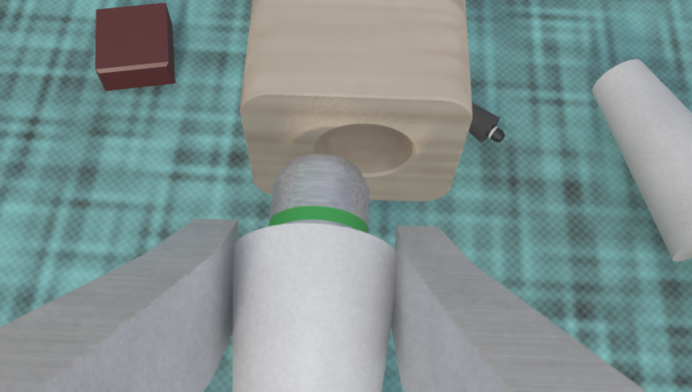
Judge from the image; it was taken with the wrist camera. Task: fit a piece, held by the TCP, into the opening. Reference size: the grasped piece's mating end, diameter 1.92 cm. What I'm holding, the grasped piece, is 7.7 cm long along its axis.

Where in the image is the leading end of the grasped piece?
[322, 174]
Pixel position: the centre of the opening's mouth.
[364, 152]
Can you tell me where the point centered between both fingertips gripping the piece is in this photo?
[315, 274]
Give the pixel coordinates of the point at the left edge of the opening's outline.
[316, 150]
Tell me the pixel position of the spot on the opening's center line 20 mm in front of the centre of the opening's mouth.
[362, 235]
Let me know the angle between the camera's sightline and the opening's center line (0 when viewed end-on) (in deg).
59°
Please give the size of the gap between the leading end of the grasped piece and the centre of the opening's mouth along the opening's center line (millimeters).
10.5 mm
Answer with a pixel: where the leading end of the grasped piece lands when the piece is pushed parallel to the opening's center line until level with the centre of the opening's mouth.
[324, 130]
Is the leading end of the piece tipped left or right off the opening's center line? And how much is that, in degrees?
right, 1°
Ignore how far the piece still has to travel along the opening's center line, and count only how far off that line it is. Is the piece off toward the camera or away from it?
toward
